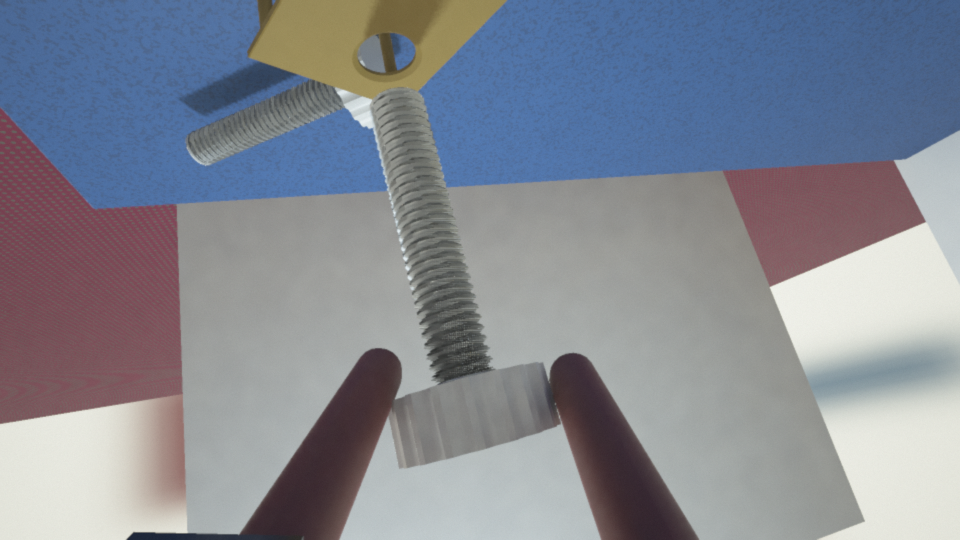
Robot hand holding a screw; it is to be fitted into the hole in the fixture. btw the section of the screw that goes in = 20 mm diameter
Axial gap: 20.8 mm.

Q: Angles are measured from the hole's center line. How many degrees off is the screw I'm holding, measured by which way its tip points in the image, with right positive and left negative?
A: -3°

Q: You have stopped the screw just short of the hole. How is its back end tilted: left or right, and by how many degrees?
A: Right, 3°

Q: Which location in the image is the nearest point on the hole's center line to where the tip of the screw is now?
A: (396, 105)

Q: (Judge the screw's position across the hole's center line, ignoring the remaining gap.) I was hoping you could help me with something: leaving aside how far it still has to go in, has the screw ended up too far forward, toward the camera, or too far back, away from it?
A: forward

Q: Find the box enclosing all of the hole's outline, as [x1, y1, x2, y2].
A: [358, 36, 416, 78]

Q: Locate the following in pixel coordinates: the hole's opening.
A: (387, 58)

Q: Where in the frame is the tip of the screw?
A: (396, 104)

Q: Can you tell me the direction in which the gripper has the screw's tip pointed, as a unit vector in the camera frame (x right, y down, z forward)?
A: [-0.25, -0.93, 0.27]

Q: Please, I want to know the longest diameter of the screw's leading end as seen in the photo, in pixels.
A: 51 px

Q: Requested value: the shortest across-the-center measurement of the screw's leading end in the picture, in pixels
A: 31 px

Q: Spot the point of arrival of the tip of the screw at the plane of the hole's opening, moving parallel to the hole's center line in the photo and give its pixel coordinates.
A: (387, 56)

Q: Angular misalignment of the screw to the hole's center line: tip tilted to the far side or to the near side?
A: near side

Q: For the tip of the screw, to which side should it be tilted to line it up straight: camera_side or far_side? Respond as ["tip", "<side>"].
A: ["tip", "far_side"]

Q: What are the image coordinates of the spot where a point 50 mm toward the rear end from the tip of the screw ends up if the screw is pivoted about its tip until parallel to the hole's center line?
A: (421, 232)

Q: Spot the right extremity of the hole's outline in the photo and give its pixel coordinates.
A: (416, 54)

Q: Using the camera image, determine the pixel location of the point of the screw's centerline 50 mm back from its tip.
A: (428, 233)

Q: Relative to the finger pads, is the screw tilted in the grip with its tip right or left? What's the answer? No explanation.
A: left

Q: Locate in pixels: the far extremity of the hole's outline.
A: (391, 78)

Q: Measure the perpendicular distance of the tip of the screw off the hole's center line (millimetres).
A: 1 mm
